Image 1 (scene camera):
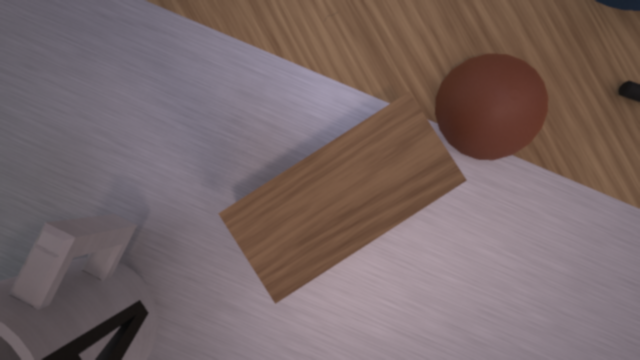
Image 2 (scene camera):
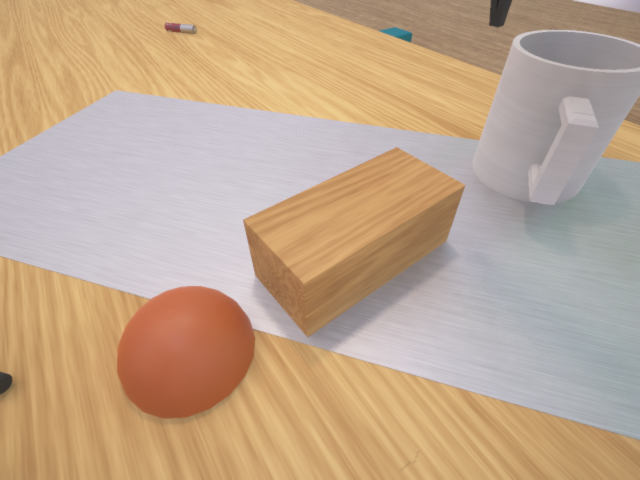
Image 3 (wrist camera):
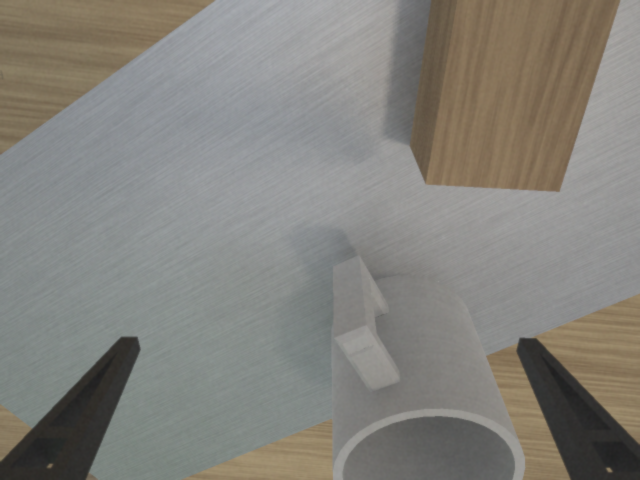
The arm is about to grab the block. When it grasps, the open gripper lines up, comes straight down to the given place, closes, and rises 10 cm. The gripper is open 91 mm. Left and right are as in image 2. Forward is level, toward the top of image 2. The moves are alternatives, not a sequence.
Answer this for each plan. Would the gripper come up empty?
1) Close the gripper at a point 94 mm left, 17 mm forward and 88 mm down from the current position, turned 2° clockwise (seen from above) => No.
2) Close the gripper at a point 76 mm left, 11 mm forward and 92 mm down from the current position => No.
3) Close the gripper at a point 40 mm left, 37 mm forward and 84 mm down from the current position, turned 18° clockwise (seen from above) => Yes.
